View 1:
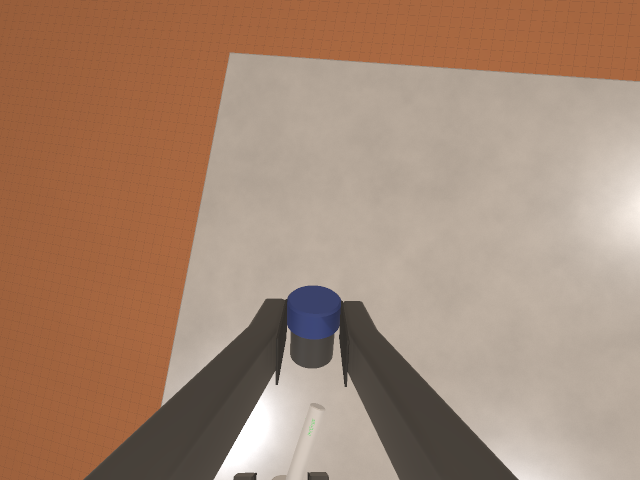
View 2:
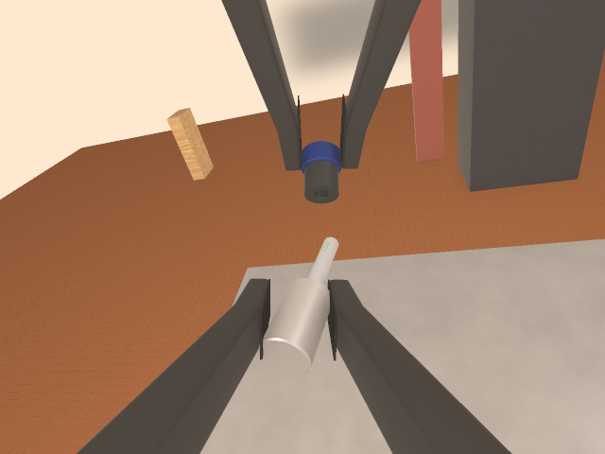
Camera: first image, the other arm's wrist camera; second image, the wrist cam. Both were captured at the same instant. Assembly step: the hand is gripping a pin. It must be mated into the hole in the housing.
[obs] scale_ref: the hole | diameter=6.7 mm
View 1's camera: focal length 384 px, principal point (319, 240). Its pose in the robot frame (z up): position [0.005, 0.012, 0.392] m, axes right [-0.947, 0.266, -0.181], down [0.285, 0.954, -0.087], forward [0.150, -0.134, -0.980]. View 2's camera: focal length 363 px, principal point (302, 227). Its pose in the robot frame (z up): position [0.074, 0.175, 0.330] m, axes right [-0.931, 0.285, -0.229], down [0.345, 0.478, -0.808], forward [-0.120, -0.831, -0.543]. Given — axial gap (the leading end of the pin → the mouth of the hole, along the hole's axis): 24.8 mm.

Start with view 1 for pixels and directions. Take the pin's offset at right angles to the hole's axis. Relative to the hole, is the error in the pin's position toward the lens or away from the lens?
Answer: Toward the lens
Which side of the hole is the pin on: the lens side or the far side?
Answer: the lens side
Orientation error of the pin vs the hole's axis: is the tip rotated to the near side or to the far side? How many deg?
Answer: far side, 30 deg
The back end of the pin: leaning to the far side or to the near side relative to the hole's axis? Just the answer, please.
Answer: near side
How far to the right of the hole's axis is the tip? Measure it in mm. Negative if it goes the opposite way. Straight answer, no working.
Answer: 3.8
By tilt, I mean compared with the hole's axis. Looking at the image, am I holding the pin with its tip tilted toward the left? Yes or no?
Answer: No
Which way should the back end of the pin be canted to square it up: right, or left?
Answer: It should be canted right.
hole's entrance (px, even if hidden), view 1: (311, 353)
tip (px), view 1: (318, 406)
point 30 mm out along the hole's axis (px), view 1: (308, 410)
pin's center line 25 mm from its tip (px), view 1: (297, 469)
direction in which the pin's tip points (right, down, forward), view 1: [0.32, -0.94, 0.08]
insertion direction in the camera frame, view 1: [0.05, -0.90, -0.43]
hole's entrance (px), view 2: (321, 195)
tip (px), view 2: (331, 242)
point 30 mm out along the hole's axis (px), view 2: (322, 256)
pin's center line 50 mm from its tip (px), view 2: (293, 334)
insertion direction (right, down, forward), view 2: [0.01, -0.90, 0.44]
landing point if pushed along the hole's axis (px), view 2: (330, 192)
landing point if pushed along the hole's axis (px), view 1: (321, 357)
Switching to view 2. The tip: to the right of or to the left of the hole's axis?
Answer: right
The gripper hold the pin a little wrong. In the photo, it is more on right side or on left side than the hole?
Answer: Right side
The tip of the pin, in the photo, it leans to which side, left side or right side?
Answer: right
